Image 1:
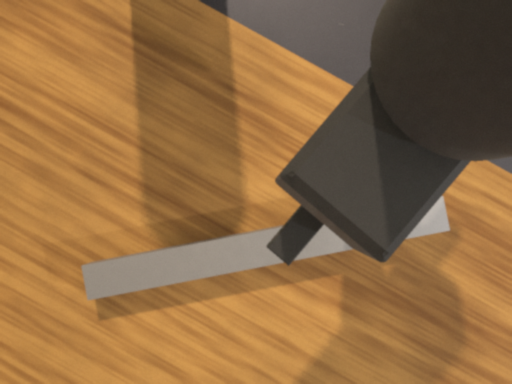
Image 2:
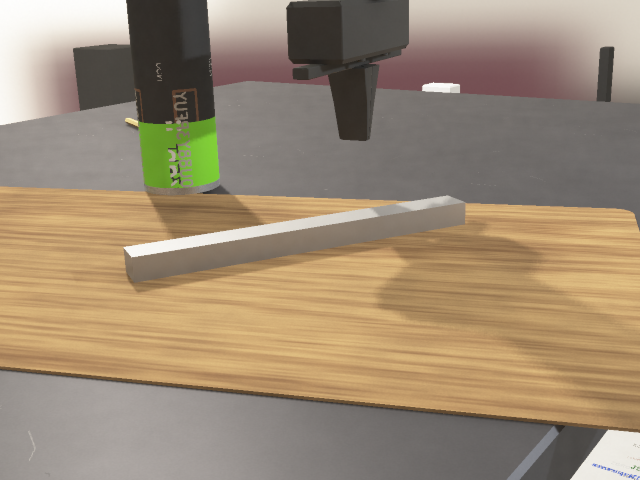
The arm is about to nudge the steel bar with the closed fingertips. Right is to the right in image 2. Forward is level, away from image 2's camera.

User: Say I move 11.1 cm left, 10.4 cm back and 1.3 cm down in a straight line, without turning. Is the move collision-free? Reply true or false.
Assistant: true
